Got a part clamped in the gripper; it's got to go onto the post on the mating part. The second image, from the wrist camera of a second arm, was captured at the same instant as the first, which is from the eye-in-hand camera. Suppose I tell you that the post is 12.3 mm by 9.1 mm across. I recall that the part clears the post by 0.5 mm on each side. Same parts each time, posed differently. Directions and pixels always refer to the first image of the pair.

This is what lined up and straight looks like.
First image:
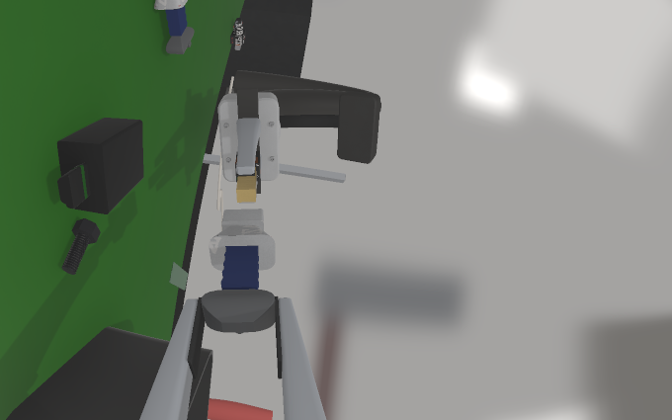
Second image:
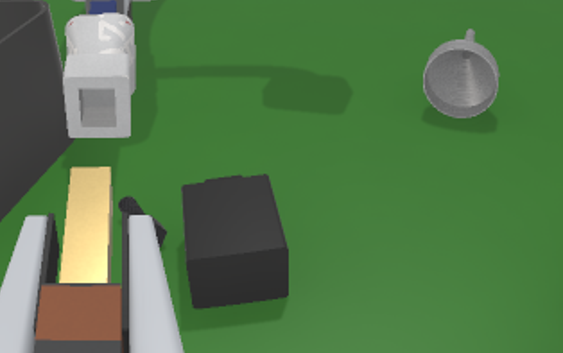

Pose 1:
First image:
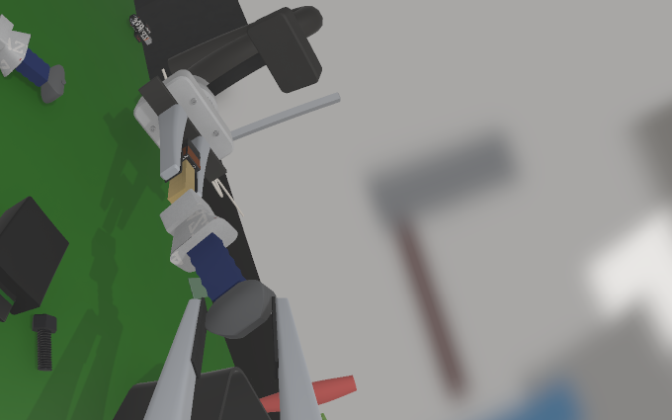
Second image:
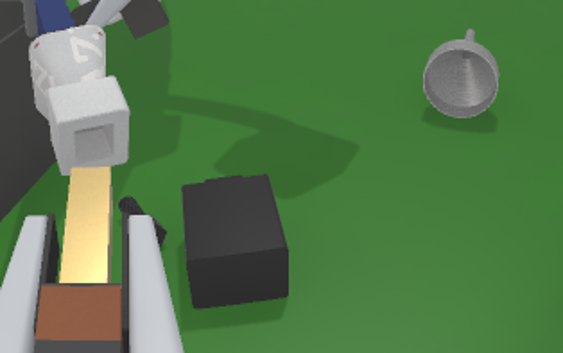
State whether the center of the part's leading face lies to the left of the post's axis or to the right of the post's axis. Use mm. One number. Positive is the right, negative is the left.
2.0
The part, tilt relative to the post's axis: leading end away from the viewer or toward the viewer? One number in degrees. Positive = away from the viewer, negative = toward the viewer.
-6
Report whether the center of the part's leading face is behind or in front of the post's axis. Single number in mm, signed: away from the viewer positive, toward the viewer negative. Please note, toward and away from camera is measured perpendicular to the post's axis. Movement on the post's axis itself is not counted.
-1.7
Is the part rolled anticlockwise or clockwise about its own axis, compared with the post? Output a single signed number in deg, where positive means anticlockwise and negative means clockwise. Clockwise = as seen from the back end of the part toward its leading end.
1
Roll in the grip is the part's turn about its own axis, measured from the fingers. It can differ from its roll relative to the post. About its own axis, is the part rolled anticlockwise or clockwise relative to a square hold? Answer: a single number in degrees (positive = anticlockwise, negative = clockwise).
25
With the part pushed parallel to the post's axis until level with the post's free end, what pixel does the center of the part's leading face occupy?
(184, 196)
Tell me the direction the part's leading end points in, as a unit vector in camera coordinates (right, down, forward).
[-0.49, -0.63, 0.61]

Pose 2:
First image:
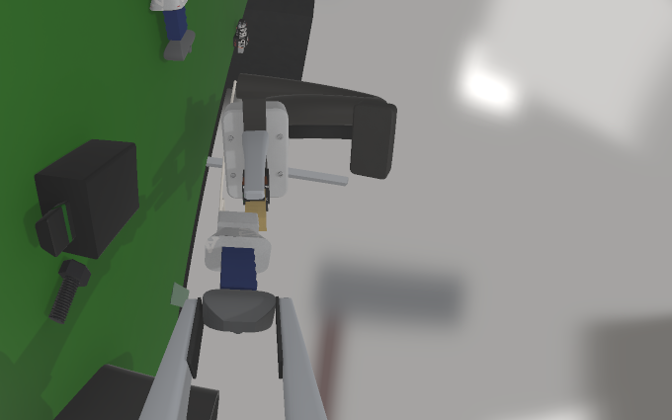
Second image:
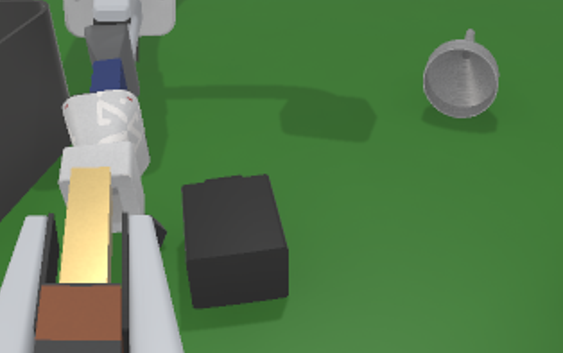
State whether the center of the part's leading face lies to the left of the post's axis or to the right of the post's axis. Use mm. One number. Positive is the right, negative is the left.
-10.3
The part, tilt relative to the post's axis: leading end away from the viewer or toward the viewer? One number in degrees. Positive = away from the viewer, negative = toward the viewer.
2
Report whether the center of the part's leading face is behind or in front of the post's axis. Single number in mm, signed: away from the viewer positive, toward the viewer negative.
-0.7
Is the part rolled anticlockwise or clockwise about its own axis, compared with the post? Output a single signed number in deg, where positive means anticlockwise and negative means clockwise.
-8
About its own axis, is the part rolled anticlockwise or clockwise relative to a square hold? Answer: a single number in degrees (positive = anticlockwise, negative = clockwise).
-8
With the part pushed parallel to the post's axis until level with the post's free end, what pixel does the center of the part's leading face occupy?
(237, 222)
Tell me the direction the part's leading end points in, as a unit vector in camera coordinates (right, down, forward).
[-0.08, -0.49, 0.87]

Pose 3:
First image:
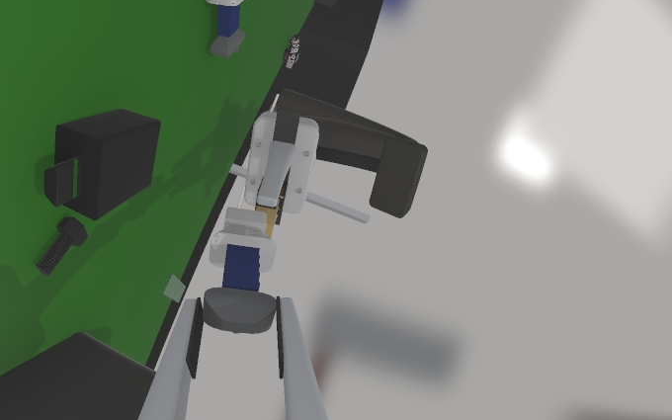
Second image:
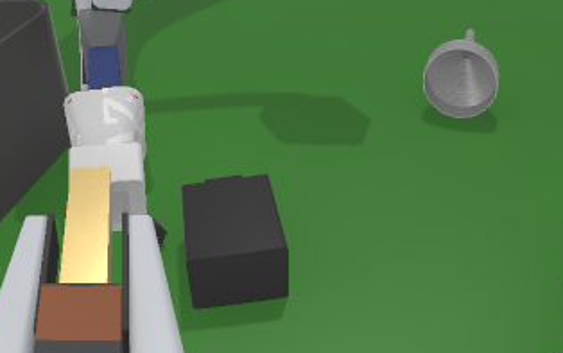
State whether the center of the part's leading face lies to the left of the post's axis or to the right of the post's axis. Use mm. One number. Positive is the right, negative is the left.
-10.1
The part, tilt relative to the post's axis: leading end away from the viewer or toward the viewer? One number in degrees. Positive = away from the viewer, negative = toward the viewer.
-1
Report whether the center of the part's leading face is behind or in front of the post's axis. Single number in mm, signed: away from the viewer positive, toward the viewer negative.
-1.9
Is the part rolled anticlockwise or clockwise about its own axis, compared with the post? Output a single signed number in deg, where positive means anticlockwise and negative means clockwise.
-2
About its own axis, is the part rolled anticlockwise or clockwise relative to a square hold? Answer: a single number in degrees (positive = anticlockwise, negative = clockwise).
-11
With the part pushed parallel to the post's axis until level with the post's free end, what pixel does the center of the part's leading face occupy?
(245, 221)
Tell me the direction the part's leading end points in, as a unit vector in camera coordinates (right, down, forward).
[-0.01, -0.52, 0.86]
